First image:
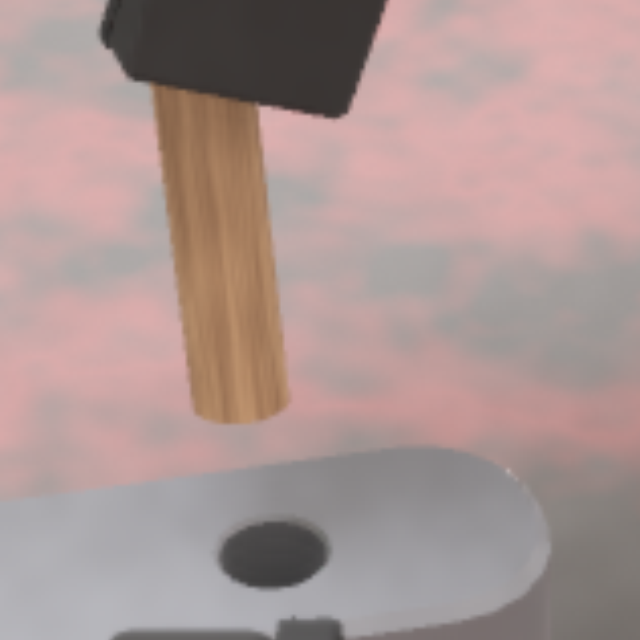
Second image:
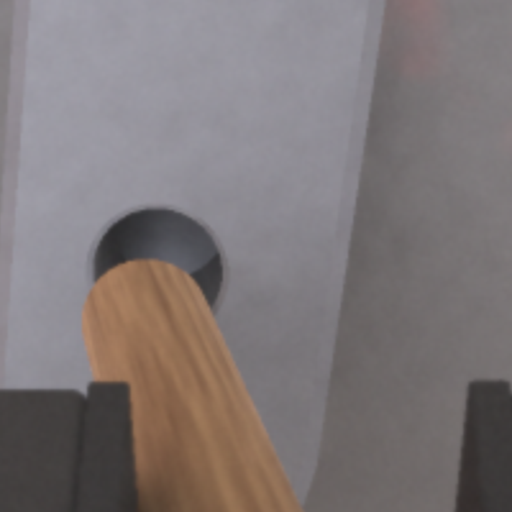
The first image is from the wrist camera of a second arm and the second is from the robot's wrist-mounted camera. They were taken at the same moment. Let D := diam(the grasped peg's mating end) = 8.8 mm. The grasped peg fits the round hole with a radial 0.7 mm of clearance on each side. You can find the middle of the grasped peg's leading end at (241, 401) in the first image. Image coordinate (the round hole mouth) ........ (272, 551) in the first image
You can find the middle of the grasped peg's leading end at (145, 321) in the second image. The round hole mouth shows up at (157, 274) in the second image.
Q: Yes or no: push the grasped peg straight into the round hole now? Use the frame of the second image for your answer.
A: No. Swing the grasped peg's back end 9.6 deg to the left, pivoting on its tip. Move the grasped peg 1.8 mm away from the viewer. Then slide it straight in.
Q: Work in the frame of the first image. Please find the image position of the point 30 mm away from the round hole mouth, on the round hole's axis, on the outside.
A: (251, 280)
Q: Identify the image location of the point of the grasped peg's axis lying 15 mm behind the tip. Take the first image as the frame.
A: (222, 245)
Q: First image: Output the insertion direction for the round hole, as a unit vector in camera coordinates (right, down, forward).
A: [-0.04, 0.70, 0.71]
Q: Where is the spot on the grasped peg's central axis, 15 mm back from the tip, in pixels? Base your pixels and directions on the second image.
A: (171, 397)
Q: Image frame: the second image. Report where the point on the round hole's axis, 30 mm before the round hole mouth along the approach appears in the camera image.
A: (131, 409)
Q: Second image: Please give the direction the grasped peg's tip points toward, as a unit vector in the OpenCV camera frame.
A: [-0.15, -0.43, 0.89]
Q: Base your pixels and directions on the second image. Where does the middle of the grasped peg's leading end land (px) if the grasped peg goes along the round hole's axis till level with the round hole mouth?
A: (158, 251)
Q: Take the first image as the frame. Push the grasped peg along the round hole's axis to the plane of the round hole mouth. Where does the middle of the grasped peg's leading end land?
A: (253, 554)
